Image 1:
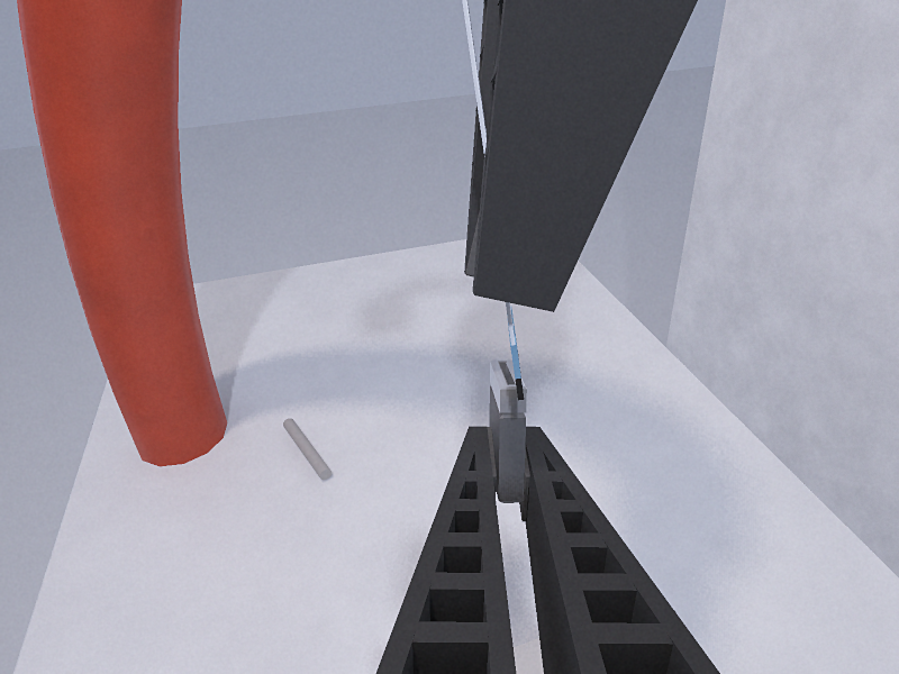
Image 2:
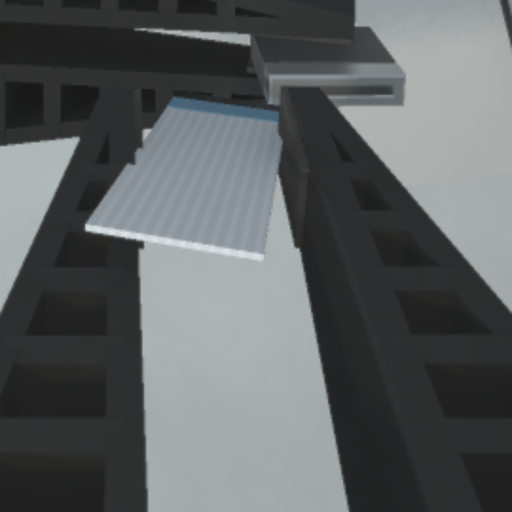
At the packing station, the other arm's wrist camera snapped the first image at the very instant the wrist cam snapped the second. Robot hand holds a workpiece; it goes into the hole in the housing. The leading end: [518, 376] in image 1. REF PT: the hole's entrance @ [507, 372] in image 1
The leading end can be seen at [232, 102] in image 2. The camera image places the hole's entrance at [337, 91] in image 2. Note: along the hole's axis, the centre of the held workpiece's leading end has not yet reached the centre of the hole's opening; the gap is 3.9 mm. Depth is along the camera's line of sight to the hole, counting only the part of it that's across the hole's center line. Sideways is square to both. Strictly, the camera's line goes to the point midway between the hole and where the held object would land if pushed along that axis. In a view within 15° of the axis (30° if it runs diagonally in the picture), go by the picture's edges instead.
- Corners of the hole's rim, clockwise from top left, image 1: [499, 361], [505, 361], [516, 384], [508, 384]
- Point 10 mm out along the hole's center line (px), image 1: [508, 323]
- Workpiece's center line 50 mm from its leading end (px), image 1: [474, 69]
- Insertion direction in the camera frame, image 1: [0.00, 0.97, 0.22]
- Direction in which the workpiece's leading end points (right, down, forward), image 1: [0.17, 0.90, 0.41]
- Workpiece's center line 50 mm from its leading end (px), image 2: [186, 209]
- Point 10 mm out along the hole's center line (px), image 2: [352, 118]
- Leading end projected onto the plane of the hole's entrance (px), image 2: [229, 92]
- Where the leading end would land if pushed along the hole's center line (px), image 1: [517, 397]
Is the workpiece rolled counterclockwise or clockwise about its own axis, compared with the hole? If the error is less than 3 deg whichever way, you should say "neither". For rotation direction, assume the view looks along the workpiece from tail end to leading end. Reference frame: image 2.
Clockwise
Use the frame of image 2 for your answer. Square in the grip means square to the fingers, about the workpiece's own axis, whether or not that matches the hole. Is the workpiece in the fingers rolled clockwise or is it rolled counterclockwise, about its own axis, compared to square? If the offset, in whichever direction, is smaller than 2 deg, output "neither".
Clockwise
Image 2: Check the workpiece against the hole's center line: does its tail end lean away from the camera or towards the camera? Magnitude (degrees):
Towards, 14 deg
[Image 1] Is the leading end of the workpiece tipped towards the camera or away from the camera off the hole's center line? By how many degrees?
Away, 13 deg
